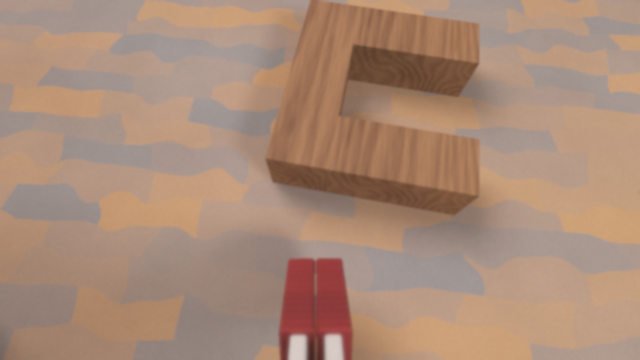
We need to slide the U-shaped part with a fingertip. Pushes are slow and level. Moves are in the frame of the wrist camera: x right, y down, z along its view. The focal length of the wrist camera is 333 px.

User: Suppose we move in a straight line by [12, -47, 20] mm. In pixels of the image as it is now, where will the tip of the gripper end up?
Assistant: [348, 143]

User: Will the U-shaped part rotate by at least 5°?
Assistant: No.
